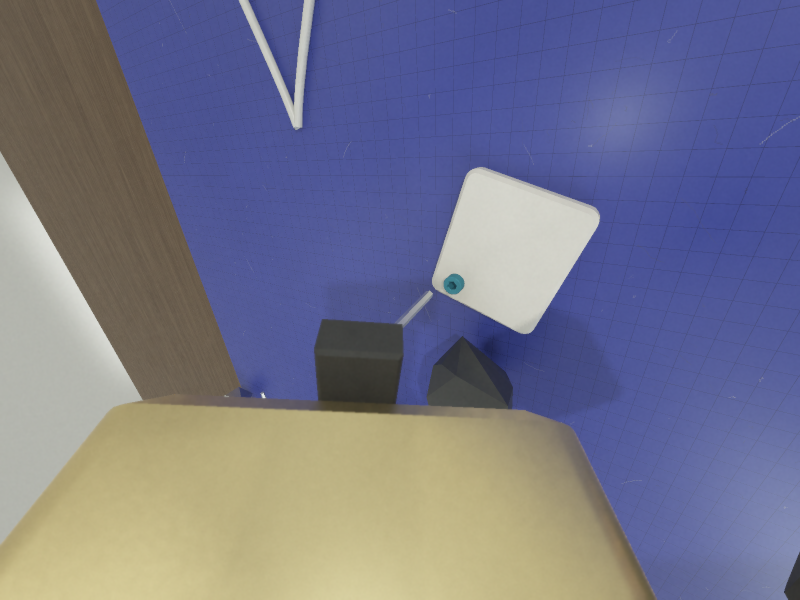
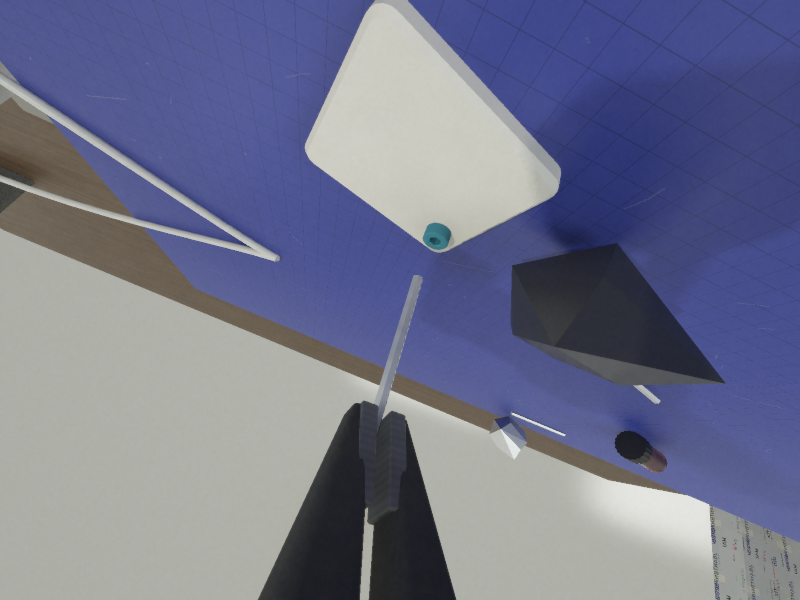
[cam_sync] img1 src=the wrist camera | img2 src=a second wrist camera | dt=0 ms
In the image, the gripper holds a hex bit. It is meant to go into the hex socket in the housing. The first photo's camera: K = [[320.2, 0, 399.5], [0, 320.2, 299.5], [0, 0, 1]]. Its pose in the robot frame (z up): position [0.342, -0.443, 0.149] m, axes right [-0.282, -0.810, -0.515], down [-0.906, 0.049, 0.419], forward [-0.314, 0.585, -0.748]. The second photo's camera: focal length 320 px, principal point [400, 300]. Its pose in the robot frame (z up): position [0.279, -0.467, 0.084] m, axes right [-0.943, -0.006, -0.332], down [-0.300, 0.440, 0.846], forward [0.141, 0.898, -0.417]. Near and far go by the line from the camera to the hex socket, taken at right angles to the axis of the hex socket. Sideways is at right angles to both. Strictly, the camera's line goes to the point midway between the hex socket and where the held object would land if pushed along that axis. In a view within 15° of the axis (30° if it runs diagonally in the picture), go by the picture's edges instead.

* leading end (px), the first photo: [429, 293]
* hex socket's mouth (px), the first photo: [451, 286]
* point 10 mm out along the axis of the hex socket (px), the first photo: [443, 294]
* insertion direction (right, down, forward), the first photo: [0.51, -0.42, 0.75]
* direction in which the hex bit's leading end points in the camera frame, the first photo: [0.51, -0.47, 0.72]
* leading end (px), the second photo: [418, 277]
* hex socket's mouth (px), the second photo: [434, 242]
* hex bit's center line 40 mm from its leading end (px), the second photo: [386, 382]
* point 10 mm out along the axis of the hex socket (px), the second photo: [426, 263]
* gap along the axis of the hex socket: 13.0 mm
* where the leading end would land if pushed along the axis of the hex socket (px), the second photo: [428, 249]
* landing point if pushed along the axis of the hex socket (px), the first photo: [440, 283]
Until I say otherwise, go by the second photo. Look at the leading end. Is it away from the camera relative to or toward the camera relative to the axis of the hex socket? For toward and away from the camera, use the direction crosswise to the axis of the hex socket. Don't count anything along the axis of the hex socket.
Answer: away
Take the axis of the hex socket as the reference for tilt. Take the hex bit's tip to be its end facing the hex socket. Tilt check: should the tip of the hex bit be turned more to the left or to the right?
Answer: right
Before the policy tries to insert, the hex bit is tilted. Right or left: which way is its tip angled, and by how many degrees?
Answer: Left, 3 degrees
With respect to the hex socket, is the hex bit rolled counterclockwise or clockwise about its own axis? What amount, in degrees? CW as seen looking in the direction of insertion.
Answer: Hard to tell from this view: somewhere between 4 degrees clockwise and 28 degrees counterclockwise. A closer look or another angle would help.
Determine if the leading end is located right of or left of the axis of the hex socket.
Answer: left
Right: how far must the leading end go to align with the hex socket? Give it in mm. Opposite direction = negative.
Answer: +1.2
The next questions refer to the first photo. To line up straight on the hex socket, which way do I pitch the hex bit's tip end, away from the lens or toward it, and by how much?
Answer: Away from the lens, 2°
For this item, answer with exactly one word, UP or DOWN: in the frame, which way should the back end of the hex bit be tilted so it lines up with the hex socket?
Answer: UP
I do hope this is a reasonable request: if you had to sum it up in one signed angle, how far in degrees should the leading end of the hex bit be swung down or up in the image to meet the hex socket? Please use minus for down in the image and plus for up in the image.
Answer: -2°
